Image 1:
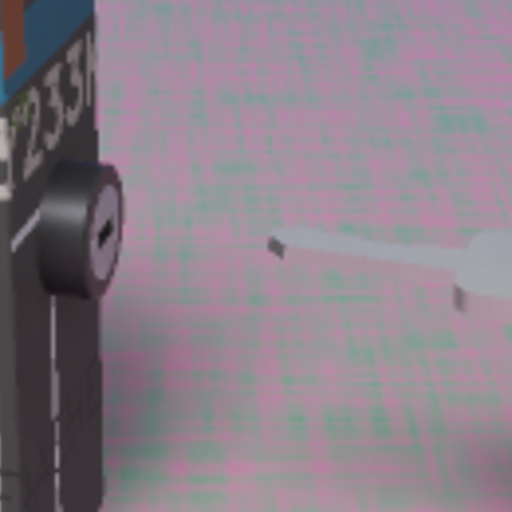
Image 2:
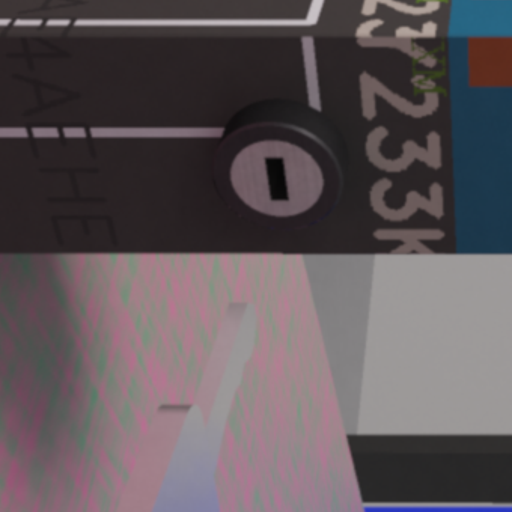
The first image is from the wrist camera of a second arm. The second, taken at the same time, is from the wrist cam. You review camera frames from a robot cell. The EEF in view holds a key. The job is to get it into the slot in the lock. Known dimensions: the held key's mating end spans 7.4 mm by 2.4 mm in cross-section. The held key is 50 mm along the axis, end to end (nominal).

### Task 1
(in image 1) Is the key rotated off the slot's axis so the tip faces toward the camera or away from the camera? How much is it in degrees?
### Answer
3° away
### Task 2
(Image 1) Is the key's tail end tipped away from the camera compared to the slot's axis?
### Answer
No
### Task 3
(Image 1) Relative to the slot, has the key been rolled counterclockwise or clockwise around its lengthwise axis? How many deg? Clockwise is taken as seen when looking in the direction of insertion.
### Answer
0°
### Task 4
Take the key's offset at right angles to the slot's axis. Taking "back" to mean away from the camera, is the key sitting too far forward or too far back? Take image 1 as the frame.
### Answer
too far back
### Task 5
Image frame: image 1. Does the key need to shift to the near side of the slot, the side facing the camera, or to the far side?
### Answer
near
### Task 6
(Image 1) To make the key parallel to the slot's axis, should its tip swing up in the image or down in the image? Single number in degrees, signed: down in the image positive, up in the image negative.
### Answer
2
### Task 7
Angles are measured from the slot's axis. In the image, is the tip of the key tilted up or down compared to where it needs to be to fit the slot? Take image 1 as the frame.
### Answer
up
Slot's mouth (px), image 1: (105, 232)
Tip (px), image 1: (270, 239)
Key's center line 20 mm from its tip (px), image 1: (409, 259)
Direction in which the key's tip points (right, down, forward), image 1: [-0.97, -0.16, 0.17]
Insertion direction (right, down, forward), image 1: [-0.98, -0.13, 0.13]
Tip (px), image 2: (246, 311)
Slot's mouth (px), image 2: (276, 179)
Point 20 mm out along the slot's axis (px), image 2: (250, 264)
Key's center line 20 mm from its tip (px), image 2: (212, 415)
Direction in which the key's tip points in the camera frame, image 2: [0.01, -0.51, 0.86]
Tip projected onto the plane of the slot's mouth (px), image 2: (276, 211)
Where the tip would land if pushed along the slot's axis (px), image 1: (117, 221)
